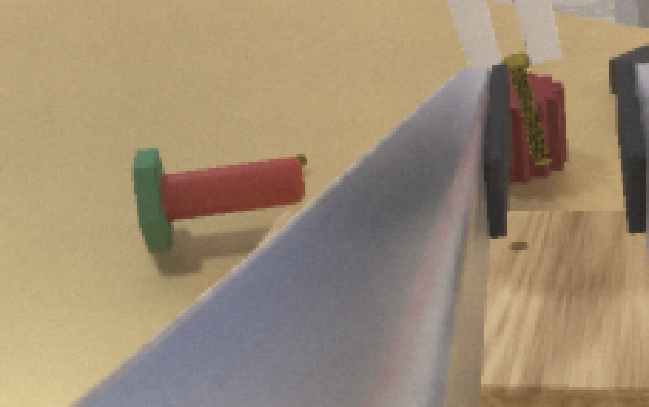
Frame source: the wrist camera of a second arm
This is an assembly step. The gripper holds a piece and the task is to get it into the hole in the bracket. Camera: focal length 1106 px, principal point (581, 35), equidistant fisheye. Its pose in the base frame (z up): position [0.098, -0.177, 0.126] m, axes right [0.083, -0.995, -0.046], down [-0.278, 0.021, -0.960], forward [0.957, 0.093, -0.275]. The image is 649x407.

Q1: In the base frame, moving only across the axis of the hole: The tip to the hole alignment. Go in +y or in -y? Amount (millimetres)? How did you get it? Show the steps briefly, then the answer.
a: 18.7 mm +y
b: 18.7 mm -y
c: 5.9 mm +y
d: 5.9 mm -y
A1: Move right ≈ -6.7 mm, along [0.15, -0.99, 0.00]
Move away from the camera ≈ -5.0 mm, along [0.99, 0.15, 0.00]
y: -6.7 × -0.99 + -5.0 × 0.15 = 5.9 mm
So: c
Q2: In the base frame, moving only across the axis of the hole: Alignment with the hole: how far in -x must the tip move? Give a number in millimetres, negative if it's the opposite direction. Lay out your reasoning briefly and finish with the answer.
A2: Move right ≈ -6.7 mm, along [0.15, -0.99, 0.00]
Move away from the camera ≈ -5.0 mm, along [0.99, 0.15, 0.00]
x: -6.7 × 0.15 + -5.0 × 0.99 = -6.0 mm
So: 6.0
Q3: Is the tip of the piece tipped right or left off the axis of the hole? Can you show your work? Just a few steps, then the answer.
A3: Tip at (542, 163)
20 mm back along its center line: (519, 77)
If it were straight, that would be at (537, 77)
The difference has a component of 17.3 px left
At about 4.57 px/mm, that's 17.3 / 4.57 = 3.8 mm
Its top leans asin(3.8 / 20) = 11° that way, so its tip points right
So: right
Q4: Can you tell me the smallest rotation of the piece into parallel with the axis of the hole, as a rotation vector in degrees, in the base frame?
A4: [16, -28, 0]
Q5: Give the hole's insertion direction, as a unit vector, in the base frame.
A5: [0.00, 0.00, -1.00]
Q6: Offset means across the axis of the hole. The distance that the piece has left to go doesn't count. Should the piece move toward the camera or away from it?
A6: toward
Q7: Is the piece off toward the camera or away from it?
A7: away
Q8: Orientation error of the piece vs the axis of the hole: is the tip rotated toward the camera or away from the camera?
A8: toward
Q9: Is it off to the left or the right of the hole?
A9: right
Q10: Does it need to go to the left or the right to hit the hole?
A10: left
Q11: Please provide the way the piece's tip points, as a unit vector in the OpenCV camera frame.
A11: [0.26, 0.94, -0.23]
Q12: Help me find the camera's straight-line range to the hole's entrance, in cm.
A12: 24.7 cm
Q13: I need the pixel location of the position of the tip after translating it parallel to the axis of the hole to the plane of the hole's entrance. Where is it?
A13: (547, 234)
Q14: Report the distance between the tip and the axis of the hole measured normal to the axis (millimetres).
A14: 8.4 mm
